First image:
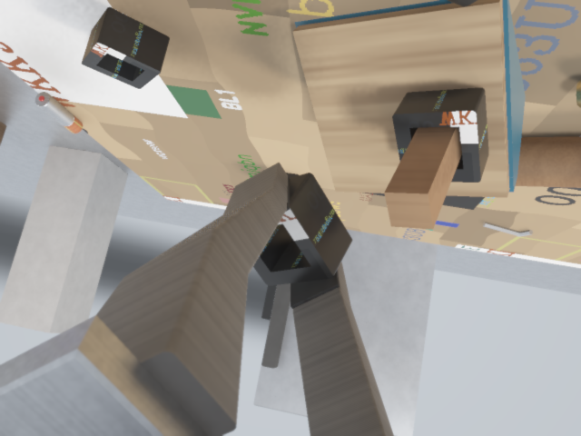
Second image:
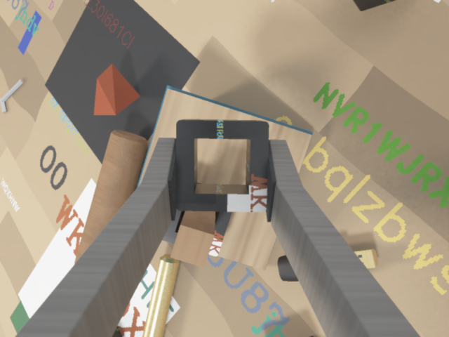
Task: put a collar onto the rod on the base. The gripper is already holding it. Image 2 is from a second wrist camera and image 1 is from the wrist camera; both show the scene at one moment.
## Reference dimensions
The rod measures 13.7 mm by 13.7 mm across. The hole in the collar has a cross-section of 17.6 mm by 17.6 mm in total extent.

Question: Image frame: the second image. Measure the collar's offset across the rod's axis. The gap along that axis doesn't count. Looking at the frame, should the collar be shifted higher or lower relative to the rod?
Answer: Lower
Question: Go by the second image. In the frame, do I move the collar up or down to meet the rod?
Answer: down
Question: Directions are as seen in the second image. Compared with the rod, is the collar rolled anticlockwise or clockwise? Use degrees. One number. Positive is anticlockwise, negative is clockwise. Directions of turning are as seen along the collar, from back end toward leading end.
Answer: 17
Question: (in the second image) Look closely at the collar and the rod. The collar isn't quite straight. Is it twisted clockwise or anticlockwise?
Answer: anticlockwise
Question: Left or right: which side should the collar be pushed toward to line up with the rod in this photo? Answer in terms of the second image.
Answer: left
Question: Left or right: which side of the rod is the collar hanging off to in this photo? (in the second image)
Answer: right
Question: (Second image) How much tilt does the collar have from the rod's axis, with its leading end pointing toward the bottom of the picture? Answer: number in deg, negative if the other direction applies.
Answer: 0
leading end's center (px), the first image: (299, 215)
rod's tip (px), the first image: (408, 211)
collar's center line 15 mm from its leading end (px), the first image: (280, 243)
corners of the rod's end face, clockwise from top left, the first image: (384, 192), (427, 194), (433, 229), (391, 226)
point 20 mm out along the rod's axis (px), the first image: (389, 252)
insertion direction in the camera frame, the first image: [0.42, -0.61, 0.67]
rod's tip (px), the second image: (192, 246)
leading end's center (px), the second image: (221, 160)
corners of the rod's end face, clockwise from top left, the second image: (180, 224), (214, 235), (203, 267), (170, 257)
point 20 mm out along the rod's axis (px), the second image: (188, 266)
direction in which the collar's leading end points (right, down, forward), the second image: [-0.01, -0.14, 0.99]
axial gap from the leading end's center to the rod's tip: 6.1 mm
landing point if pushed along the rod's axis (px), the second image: (221, 158)
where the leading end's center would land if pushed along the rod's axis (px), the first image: (306, 204)
